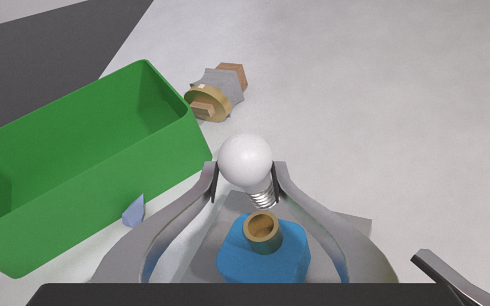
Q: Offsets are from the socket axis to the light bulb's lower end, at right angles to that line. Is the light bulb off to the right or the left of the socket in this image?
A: The right

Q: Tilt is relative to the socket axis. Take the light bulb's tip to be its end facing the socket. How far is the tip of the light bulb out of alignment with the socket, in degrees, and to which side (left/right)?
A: 6 degrees, right

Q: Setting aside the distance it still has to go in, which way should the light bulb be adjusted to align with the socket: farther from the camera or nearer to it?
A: Farther
